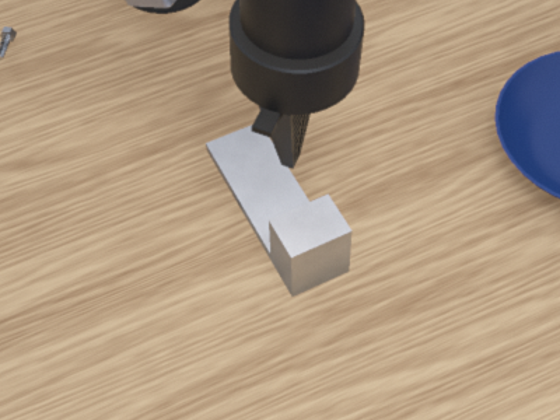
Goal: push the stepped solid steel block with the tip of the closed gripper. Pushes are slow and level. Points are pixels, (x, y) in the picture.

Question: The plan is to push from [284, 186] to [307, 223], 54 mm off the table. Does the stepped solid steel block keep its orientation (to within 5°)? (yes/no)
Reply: yes

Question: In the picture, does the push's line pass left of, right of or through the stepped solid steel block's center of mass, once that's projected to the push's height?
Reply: Through it

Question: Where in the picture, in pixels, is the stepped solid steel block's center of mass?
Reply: [293, 224]

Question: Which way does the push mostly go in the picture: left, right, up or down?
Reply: down
